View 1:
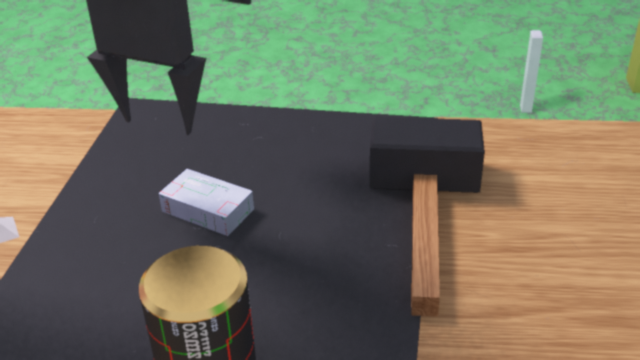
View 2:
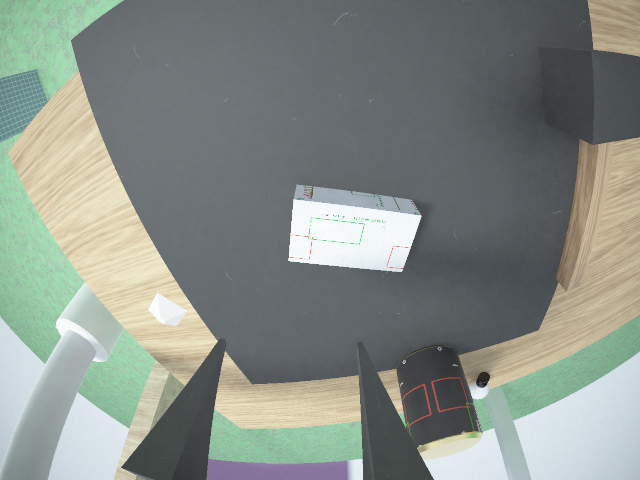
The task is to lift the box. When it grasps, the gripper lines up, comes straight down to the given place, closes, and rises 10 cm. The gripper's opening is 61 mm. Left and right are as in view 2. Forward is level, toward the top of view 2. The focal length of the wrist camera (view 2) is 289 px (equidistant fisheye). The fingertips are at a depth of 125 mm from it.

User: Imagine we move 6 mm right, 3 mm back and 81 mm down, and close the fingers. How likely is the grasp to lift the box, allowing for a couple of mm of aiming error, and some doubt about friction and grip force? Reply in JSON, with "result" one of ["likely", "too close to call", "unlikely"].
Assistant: {"result": "unlikely"}

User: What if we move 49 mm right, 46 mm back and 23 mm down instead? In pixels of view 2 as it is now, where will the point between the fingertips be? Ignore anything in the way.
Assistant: (375, 356)

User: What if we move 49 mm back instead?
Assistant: (296, 391)

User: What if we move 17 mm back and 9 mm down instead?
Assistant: (293, 348)

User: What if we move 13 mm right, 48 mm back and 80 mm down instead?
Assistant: (319, 296)

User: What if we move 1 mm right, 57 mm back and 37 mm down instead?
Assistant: (301, 349)

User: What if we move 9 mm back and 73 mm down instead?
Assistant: (299, 262)

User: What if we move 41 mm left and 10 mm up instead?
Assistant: (199, 355)
